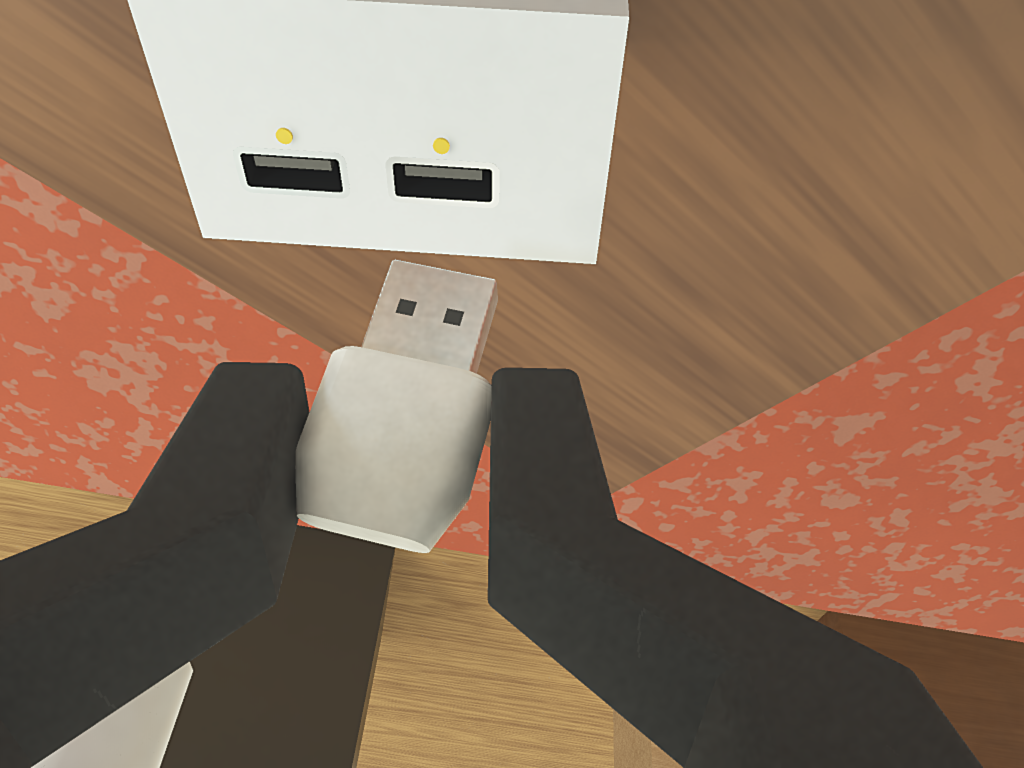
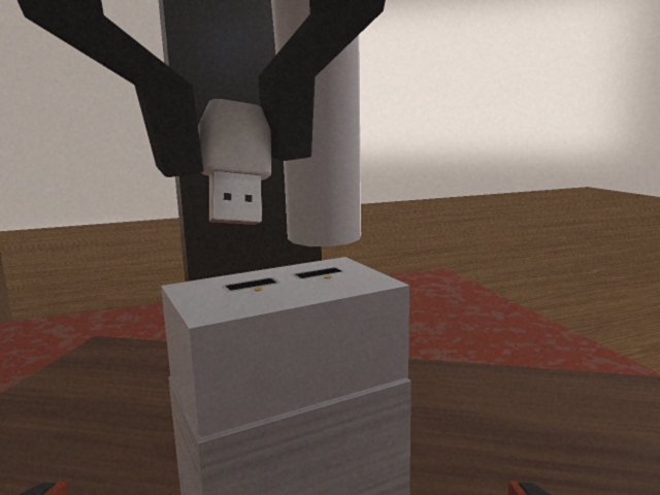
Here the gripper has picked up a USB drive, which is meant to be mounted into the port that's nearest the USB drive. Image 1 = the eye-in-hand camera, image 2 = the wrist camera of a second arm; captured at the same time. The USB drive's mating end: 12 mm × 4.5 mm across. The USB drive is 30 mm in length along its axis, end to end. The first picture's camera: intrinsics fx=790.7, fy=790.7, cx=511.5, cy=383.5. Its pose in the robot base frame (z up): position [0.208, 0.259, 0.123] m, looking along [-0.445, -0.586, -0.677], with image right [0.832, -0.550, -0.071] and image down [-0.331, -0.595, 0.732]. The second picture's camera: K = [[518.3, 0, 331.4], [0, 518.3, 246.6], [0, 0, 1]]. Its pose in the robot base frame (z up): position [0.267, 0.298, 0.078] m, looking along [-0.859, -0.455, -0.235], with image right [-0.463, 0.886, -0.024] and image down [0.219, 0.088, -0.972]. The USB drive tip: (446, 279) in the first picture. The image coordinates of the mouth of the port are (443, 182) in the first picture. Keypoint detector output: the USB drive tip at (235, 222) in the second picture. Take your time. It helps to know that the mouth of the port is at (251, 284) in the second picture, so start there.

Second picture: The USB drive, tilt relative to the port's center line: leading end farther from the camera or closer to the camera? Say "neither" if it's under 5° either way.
closer
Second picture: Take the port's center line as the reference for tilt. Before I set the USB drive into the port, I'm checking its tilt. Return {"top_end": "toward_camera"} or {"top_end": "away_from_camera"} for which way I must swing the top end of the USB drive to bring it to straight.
{"top_end": "toward_camera"}
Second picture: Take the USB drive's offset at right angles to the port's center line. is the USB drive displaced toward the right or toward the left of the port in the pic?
toward the left
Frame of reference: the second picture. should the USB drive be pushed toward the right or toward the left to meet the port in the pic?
toward the right
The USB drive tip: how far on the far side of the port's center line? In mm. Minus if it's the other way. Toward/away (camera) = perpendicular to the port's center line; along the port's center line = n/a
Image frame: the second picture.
1.3
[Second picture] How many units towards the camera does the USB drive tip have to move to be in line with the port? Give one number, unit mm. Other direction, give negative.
1.3
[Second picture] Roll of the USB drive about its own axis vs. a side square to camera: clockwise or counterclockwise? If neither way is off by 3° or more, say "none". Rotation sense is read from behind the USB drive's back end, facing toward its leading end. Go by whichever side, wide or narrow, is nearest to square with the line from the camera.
counterclockwise
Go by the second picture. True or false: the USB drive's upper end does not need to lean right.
true
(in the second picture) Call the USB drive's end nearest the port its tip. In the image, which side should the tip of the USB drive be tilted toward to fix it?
Right
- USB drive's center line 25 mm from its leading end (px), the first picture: (378, 487)
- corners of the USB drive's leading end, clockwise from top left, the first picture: (392, 257), (497, 278), (498, 299), (398, 279)
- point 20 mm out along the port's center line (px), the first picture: (418, 287)
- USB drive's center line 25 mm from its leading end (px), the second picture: (235, 124)
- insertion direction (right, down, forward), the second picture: [0.02, 0.97, 0.23]
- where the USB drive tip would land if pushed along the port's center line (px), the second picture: (239, 283)
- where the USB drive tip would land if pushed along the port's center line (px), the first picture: (462, 198)
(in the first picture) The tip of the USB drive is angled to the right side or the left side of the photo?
It is angled to the right side.
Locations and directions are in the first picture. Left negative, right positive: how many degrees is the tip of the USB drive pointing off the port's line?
5°
